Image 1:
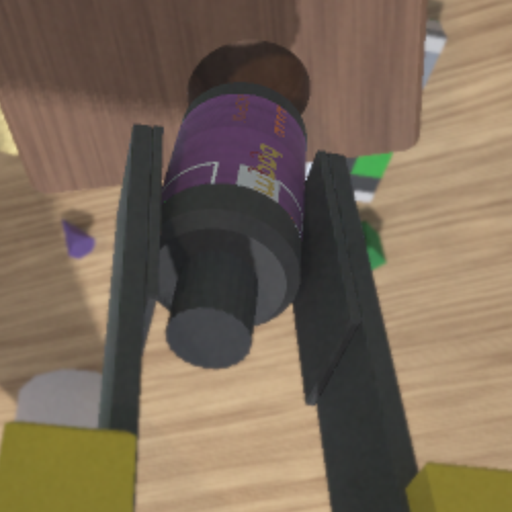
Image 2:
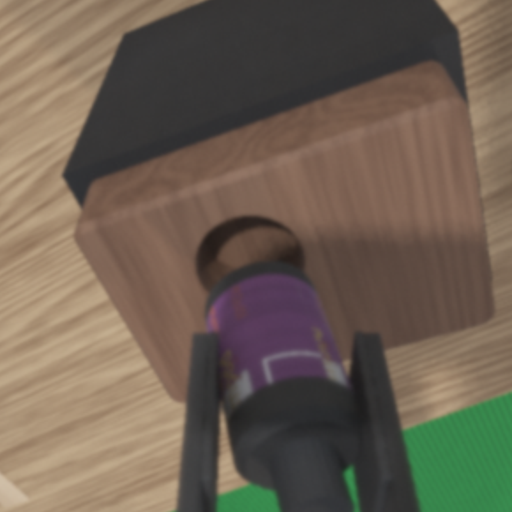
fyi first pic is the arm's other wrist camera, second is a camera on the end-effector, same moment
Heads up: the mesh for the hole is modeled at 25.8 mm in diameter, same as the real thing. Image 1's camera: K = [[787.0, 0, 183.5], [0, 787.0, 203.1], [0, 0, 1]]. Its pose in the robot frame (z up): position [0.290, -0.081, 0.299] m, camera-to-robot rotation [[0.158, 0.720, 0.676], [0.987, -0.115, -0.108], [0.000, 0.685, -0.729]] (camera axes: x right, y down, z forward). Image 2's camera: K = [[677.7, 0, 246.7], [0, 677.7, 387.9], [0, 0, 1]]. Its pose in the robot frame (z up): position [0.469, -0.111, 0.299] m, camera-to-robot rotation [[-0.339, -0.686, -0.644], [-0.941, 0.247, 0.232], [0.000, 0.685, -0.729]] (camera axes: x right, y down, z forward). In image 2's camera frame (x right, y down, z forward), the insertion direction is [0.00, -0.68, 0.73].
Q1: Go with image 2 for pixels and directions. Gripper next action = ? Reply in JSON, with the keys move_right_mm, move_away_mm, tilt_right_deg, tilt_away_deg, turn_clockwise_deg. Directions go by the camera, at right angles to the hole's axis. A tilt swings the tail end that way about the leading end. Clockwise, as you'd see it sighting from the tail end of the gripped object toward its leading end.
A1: {"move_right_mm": -1.9, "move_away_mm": -0.2, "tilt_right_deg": -10, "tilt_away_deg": -5, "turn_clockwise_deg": 0}
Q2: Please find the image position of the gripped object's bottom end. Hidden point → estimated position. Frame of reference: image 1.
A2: [243, 133]
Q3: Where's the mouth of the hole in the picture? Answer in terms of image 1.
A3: [248, 93]
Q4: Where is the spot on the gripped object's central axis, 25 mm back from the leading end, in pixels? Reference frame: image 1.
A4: [230, 210]
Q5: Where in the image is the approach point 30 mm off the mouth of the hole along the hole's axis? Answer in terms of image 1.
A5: [258, 190]
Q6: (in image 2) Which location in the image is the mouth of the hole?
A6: [250, 264]
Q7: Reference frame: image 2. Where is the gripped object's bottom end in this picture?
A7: [259, 301]
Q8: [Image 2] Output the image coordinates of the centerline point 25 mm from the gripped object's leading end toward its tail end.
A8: [282, 384]
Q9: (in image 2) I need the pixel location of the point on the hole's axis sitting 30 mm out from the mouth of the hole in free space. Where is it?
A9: [250, 347]
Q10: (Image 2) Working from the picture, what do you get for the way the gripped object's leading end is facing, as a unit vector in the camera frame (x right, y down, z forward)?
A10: [-0.17, -0.73, 0.66]
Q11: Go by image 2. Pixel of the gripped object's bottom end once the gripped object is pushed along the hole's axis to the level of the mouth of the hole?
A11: [258, 265]
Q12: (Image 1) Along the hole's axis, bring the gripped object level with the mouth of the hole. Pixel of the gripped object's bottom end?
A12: [239, 91]
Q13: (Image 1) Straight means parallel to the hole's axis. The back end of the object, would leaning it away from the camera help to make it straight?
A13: Yes
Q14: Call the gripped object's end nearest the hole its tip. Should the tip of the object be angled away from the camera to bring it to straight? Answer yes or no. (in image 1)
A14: no
